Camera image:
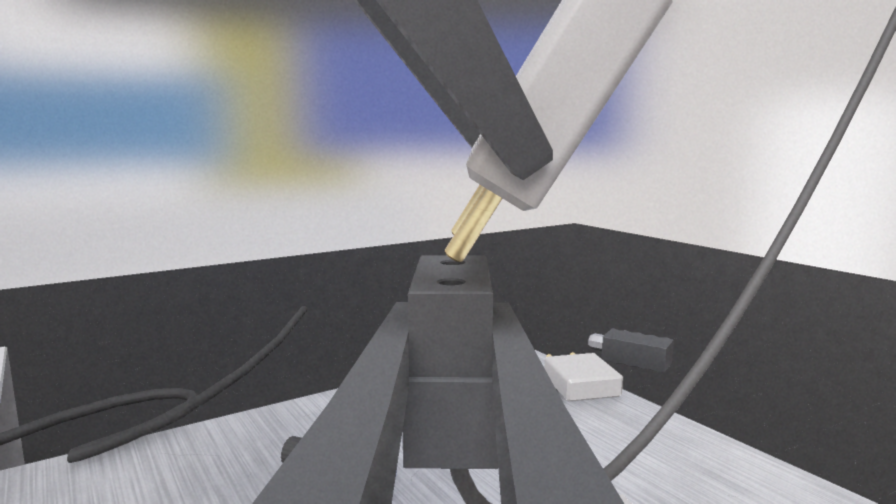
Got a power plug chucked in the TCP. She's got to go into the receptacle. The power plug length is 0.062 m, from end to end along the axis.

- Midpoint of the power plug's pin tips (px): [455, 246]
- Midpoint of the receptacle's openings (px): [452, 271]
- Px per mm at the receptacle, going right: 4.4
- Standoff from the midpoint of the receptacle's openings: 6.3 mm
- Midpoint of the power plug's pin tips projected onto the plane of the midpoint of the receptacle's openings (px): [455, 273]
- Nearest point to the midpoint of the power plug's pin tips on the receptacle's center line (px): [451, 244]

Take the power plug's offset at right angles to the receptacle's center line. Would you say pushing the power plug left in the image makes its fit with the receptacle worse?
No

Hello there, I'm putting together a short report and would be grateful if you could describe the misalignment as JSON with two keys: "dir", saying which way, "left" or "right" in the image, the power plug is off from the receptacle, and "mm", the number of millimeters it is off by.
{"dir": "right", "mm": 0.8}

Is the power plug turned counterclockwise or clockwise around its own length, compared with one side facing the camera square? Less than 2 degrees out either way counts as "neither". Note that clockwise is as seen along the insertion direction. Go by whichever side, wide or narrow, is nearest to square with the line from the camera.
Counterclockwise

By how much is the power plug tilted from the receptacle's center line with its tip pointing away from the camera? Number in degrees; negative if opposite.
5

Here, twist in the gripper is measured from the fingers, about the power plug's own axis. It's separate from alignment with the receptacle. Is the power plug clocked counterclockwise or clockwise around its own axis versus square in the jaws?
Clockwise

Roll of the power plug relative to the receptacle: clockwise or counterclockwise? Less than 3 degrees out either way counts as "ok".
ok
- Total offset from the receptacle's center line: 2.5 mm
